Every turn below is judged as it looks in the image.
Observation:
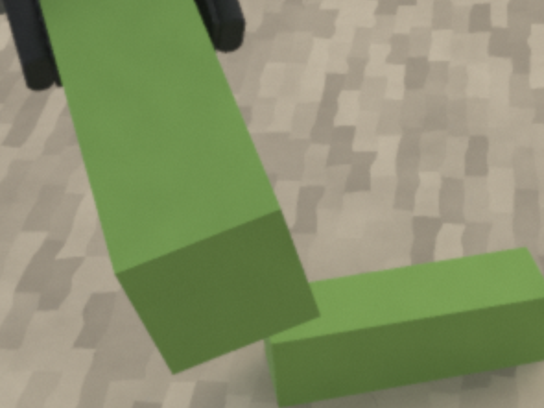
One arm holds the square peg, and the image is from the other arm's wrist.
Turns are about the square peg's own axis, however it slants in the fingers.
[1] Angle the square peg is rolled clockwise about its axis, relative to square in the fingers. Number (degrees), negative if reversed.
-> -13
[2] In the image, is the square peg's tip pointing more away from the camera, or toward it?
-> toward
